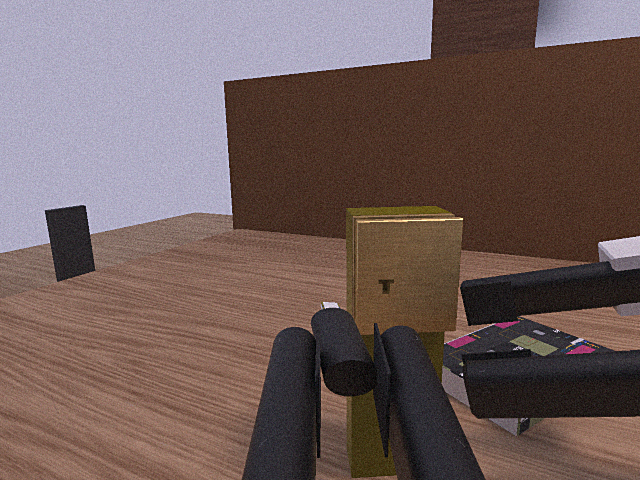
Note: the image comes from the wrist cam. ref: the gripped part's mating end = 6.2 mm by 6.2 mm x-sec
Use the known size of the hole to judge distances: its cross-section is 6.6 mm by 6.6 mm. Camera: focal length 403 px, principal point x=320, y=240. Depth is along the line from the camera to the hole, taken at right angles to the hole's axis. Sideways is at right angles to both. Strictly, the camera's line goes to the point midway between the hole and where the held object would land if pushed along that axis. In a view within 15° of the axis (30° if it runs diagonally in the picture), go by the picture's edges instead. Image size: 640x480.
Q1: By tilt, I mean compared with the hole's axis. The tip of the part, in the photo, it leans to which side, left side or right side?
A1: left

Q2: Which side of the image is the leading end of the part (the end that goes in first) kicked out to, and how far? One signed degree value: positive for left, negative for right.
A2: 3°

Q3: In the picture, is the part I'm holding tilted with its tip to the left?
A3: Yes

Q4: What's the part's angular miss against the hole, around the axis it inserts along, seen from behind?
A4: 9 degrees clockwise

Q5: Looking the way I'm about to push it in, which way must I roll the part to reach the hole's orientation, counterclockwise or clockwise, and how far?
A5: Counterclockwise, 9°.

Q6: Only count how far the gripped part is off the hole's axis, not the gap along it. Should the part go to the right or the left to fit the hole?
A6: It should go to the right.

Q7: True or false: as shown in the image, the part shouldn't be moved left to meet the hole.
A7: True

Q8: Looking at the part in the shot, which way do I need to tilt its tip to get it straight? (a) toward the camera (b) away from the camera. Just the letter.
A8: b

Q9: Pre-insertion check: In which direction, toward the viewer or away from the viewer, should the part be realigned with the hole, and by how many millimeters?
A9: Away from the viewer, 12.2 mm

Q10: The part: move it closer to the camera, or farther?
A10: Farther

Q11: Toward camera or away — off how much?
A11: 12.2 mm toward the camera.
